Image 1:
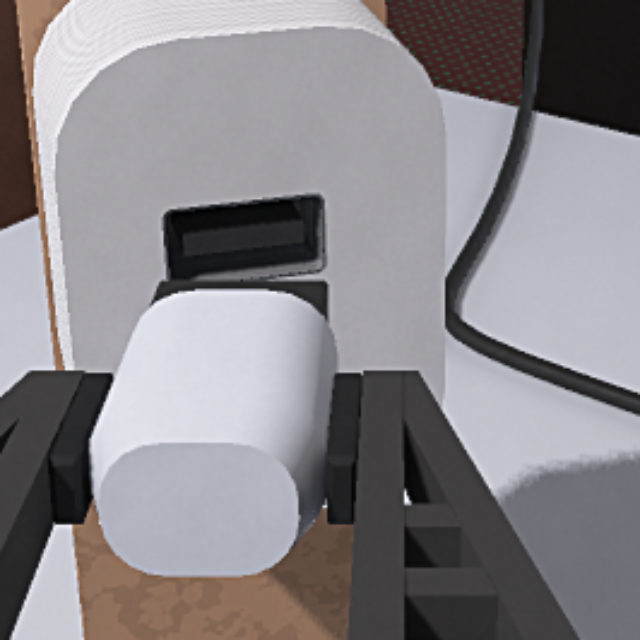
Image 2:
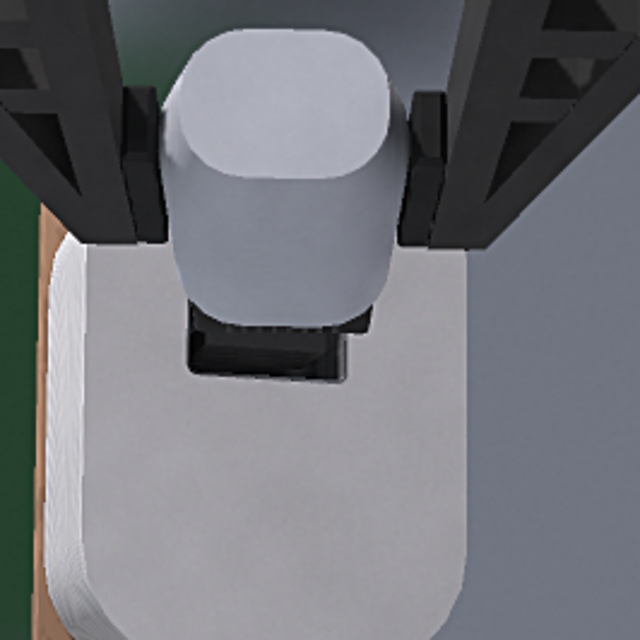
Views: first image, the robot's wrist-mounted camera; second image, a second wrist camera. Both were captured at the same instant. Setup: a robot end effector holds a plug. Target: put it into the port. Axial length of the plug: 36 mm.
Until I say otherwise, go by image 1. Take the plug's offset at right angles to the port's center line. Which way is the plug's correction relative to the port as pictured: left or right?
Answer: Right
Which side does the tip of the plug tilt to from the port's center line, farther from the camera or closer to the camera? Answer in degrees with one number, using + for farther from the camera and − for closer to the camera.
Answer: 10.6
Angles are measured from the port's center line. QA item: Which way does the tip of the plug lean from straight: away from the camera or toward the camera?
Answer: The tip leans 10.6° away from the camera.
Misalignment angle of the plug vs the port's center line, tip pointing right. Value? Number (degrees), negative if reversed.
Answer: 12.9
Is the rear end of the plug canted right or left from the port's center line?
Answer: Left
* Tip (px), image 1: x=244, y=319
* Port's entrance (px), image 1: x=245, y=241
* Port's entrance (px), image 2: x=268, y=334
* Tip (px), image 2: x=282, y=290
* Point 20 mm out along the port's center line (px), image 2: x=330, y=285
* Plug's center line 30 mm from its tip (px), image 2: x=284, y=144
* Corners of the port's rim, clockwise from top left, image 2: x=190, y=287, x=344, y=299, x=344, y=381, x=189, y=371
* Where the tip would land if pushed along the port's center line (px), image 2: x=234, y=332
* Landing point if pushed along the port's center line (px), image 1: x=212, y=245
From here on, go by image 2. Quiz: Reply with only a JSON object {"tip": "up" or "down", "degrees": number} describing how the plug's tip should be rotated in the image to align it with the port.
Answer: {"tip": "up", "degrees": 5.5}
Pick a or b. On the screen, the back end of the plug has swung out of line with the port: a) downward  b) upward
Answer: b
